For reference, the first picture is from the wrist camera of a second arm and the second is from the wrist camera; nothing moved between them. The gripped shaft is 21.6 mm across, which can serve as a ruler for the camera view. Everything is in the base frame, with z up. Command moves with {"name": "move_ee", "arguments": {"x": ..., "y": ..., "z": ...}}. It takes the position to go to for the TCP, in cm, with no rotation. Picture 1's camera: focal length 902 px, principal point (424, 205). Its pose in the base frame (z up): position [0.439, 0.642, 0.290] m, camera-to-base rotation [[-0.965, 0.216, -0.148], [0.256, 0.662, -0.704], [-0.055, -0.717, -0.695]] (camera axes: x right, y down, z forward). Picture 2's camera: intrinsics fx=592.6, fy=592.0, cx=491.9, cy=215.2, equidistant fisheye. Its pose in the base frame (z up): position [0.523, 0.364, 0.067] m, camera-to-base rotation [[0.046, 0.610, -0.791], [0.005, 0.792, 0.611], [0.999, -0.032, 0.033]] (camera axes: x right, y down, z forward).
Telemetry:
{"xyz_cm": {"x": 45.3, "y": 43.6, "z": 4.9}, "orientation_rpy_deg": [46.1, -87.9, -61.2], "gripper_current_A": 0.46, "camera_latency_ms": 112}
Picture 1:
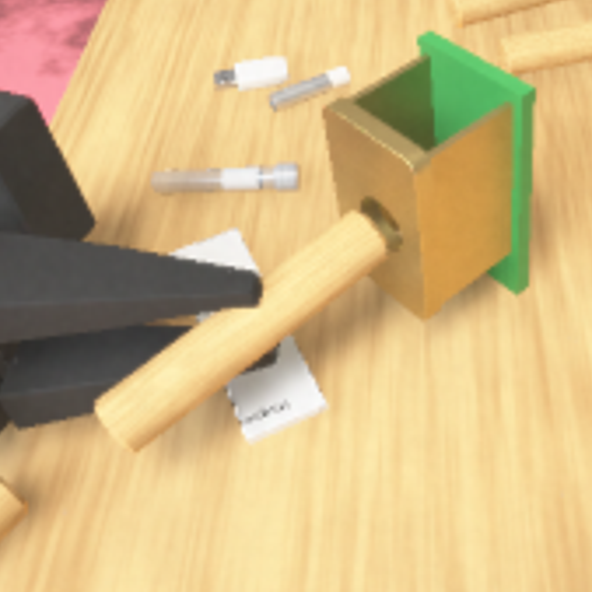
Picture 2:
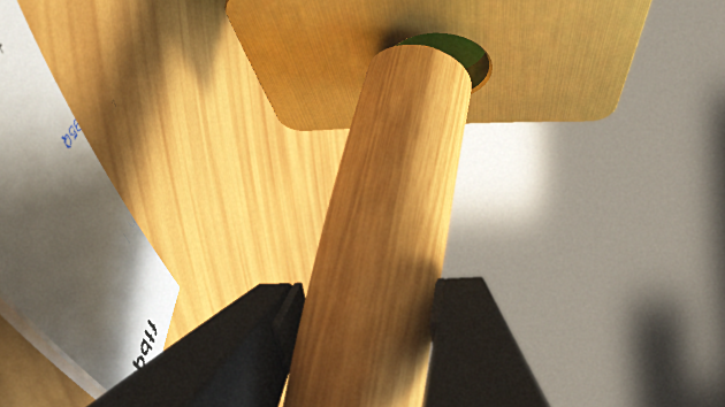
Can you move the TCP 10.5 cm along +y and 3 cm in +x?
{"name": "move_ee", "arguments": {"x": 48.3, "y": 54.1, "z": 4.9}}
